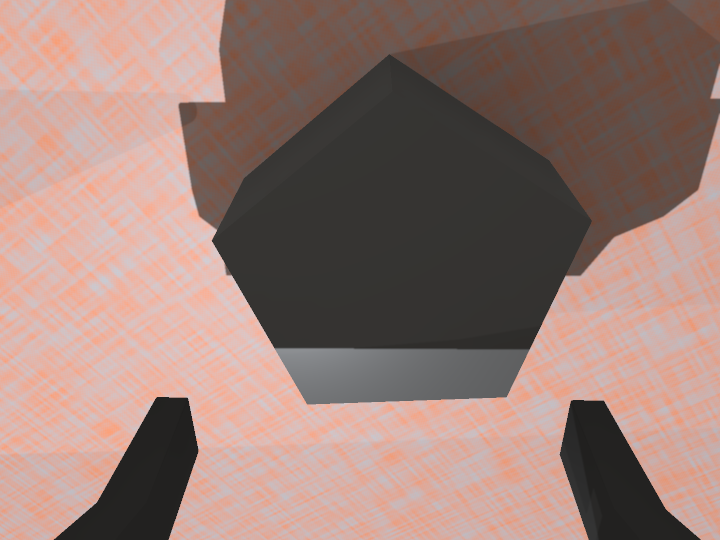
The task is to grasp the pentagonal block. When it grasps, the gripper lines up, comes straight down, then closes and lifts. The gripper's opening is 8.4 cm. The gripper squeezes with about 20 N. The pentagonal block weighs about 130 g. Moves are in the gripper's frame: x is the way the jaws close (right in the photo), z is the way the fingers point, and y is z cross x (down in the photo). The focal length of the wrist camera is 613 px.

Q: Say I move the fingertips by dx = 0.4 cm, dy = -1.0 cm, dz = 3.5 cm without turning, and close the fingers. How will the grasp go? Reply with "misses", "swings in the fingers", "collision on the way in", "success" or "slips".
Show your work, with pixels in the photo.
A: Open fingertips: (234, 306) and (549, 307)
Their height above the table: 1.4 cm
Way in: clear.
The fingers overlap it by 2.3 cm from their tips.
Width at the pads: 6.1 cm
Once gripped, the pads press on it about 20° from head-on.
Weight: about 130 g
Center of mass: (398, 245), 2.1 cm horizontally from the middle of where it's gripped
The pads can hold that.
Answer: success
